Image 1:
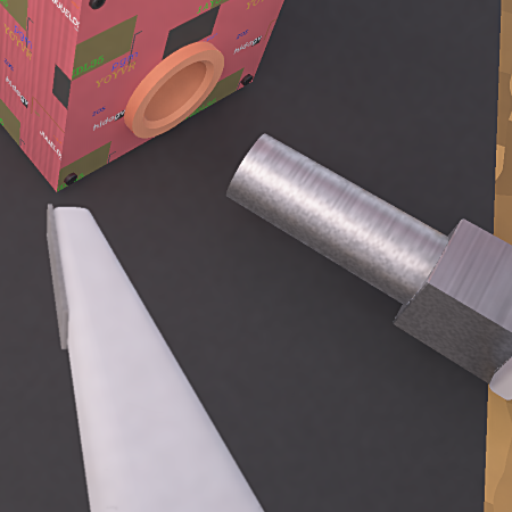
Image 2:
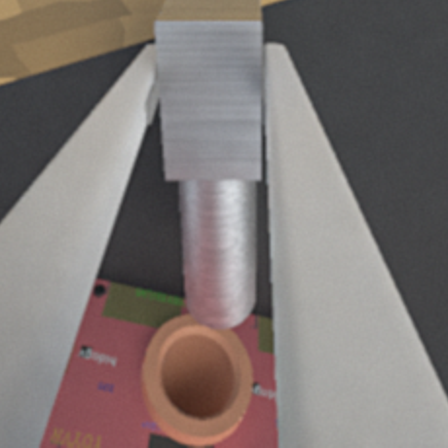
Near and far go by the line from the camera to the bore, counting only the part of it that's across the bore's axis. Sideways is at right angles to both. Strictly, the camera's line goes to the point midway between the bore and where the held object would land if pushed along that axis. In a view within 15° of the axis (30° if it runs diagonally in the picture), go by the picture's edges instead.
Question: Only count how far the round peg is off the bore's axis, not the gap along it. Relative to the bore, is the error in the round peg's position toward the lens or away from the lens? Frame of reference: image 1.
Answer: Away from the lens
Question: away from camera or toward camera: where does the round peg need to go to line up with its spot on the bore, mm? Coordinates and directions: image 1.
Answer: toward camera, 4 mm
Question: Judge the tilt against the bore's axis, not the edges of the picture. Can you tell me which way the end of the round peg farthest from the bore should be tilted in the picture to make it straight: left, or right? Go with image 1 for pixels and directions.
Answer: Left
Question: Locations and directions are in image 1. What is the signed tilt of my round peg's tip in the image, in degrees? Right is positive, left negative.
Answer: -14.9°
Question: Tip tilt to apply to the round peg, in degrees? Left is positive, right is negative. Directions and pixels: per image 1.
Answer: -14.9°
